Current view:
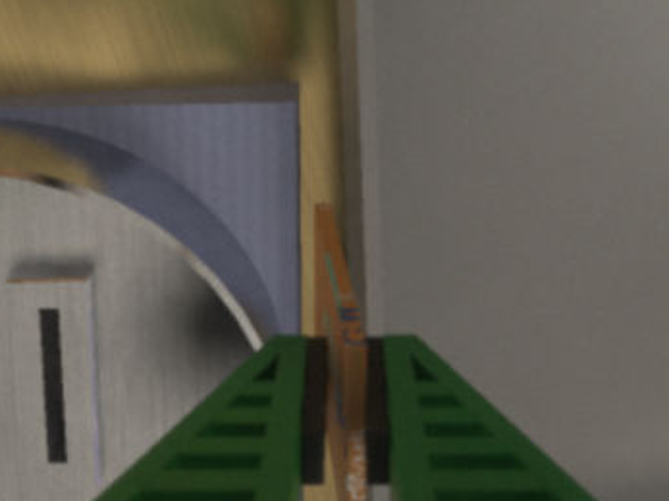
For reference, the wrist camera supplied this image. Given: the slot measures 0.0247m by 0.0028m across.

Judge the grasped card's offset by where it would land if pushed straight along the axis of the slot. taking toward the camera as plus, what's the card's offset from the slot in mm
+25.6 mm

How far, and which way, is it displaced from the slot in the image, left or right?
34.2 mm right

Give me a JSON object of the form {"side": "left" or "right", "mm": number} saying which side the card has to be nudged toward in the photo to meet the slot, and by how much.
{"side": "left", "mm": 34.2}

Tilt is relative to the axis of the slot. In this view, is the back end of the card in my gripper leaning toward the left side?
No

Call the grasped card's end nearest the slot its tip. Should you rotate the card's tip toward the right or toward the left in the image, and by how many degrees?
Toward the right, 5°
